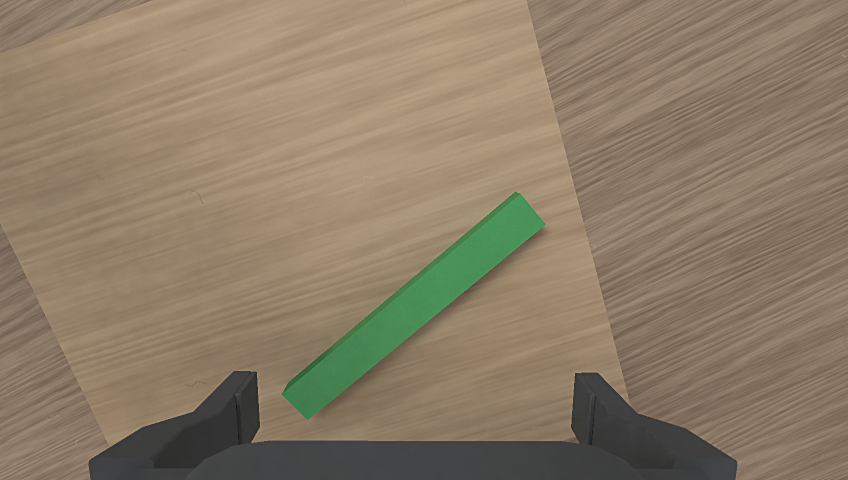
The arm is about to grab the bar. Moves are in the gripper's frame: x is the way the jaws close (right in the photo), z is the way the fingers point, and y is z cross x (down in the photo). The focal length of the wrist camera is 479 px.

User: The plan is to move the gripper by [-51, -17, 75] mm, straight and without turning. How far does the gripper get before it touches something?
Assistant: All the way

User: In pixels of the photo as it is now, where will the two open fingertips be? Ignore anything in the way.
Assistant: [199, 284] and [416, 285]
